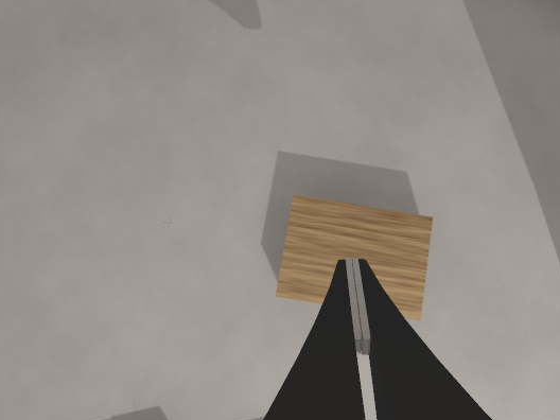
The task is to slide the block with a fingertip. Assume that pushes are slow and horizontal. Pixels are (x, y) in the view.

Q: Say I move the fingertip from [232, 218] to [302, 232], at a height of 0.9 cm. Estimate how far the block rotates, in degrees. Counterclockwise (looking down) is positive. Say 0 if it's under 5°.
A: 0
